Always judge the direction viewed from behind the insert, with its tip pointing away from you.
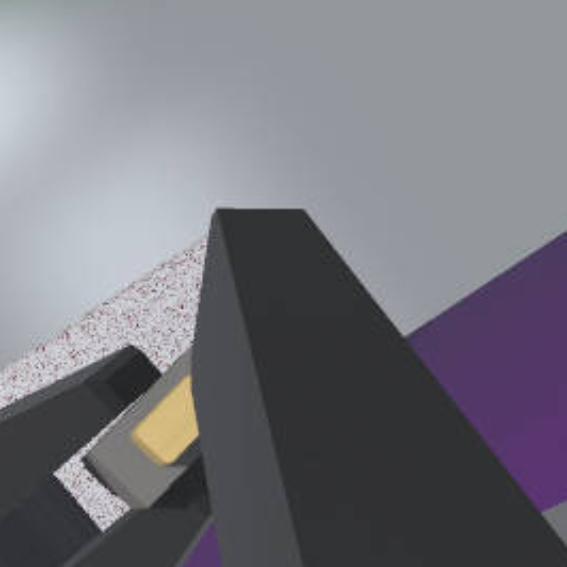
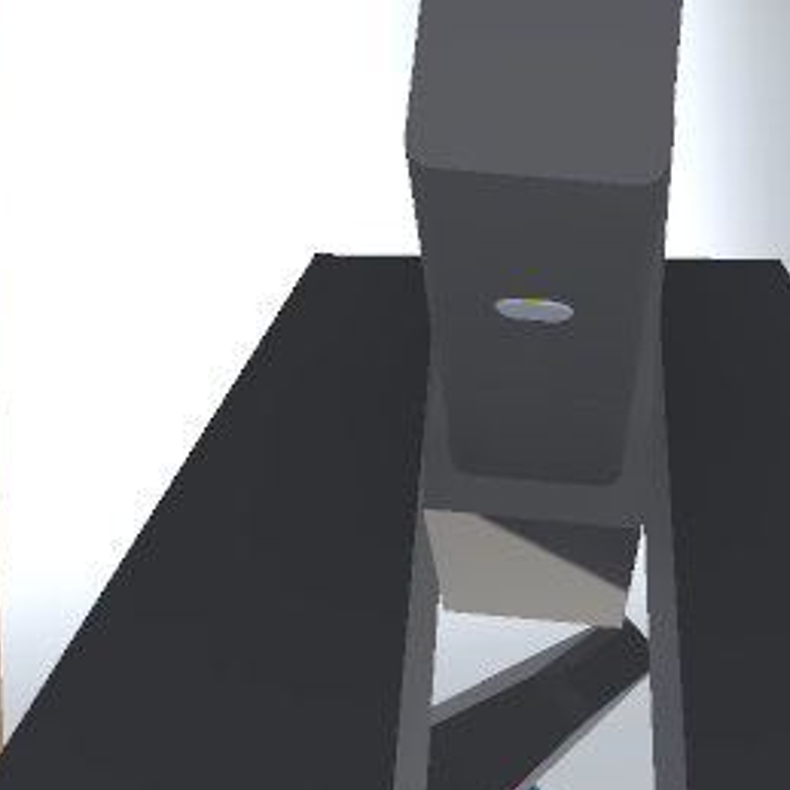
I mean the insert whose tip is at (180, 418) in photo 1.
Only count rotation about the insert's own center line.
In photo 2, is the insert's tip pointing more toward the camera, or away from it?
away

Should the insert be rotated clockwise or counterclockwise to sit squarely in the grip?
counterclockwise

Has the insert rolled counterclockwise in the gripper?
no

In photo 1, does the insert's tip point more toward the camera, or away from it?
toward
